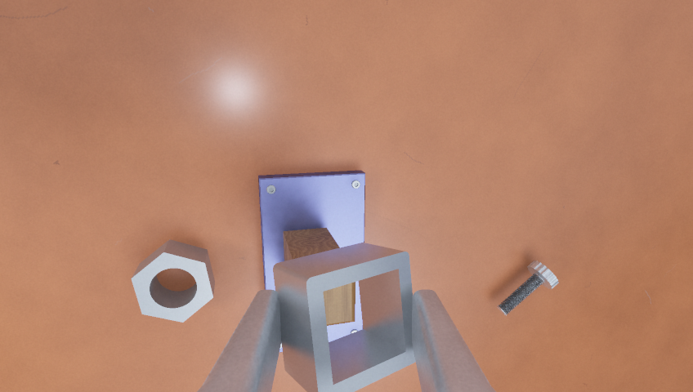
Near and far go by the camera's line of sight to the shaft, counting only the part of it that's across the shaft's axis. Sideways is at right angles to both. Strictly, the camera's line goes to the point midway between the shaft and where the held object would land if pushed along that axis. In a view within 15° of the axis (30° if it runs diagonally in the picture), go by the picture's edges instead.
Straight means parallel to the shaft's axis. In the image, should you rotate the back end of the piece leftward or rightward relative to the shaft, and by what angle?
Leftward, 21°

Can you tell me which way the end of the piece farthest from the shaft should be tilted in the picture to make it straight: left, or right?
Left

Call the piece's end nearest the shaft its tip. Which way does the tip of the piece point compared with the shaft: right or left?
Left

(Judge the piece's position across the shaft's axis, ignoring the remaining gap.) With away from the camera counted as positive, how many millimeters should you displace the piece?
17.9 mm

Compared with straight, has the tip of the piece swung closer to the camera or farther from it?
farther

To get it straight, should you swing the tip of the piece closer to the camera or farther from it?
closer

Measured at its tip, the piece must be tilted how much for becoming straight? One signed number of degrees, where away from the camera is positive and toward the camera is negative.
-5°
